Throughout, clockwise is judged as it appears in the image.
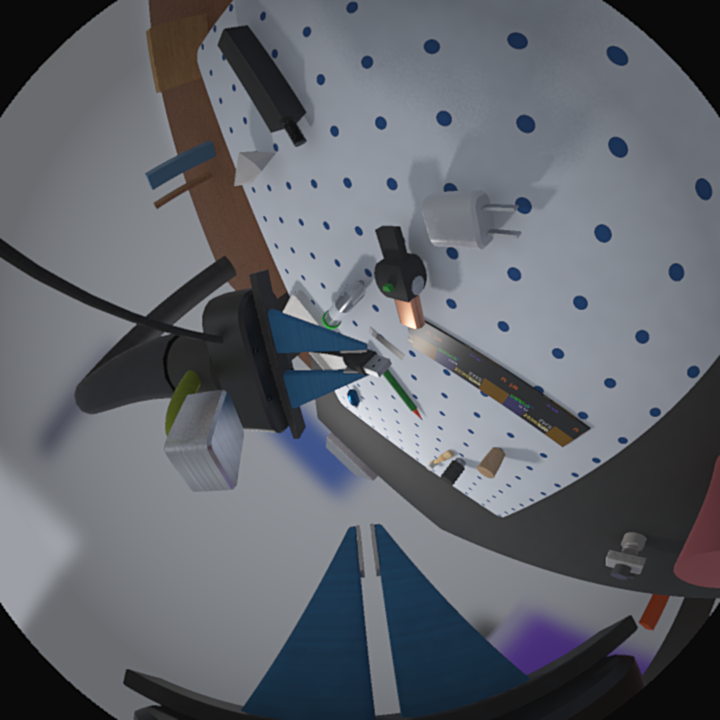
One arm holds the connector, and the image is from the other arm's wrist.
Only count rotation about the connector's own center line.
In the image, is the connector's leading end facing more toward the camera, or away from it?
Toward

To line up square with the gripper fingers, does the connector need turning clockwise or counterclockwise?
Clockwise
